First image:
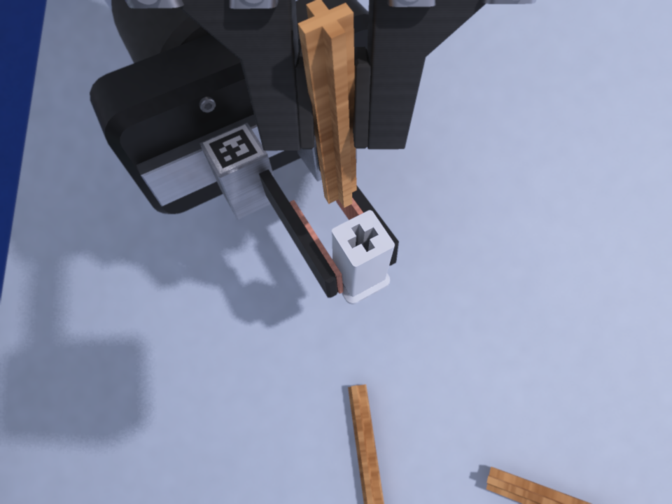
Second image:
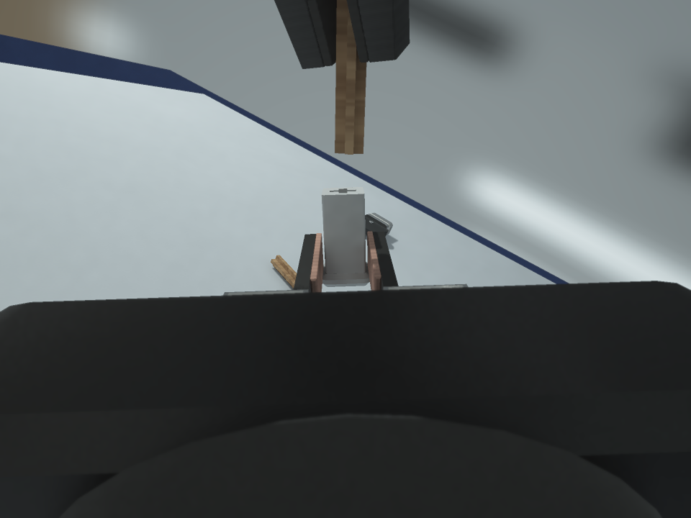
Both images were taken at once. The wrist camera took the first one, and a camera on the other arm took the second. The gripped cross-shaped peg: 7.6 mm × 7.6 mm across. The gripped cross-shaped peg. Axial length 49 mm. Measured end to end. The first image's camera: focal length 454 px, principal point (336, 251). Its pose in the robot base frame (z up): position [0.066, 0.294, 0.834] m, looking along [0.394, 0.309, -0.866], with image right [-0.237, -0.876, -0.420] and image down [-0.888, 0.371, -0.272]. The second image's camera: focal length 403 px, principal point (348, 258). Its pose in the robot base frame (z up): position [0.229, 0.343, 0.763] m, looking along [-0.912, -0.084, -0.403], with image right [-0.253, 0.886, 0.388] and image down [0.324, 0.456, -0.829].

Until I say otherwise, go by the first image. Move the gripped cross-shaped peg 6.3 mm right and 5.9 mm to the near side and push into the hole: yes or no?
No. Tilt the gripped cross-shaped peg's rear end 3 deg right, pivoting on its leading end. Then make that move, and slide it straight in.

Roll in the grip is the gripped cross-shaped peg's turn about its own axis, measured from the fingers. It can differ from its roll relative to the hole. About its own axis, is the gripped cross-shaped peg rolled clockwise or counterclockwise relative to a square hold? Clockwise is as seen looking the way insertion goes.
counterclockwise

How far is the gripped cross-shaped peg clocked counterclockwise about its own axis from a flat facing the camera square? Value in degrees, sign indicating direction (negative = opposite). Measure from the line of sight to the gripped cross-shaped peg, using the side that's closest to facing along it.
24

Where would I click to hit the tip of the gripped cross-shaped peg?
(340, 193)

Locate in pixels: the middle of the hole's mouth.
(363, 237)

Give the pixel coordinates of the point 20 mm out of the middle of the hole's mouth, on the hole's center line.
(367, 197)

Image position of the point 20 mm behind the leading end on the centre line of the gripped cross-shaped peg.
(336, 143)

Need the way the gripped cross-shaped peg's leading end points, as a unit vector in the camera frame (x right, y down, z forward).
[0.05, 0.38, 0.92]

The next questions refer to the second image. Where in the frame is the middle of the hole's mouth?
(343, 190)

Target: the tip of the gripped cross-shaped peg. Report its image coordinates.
(349, 153)

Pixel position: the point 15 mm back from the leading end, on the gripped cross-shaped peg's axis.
(350, 93)

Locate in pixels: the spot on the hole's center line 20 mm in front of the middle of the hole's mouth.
(340, 119)

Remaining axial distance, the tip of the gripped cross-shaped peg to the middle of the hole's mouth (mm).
11.4 mm

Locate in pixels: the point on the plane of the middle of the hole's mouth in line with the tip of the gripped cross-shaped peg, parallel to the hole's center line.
(350, 195)

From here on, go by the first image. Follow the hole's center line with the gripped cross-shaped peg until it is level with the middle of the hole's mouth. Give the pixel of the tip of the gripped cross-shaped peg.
(340, 216)
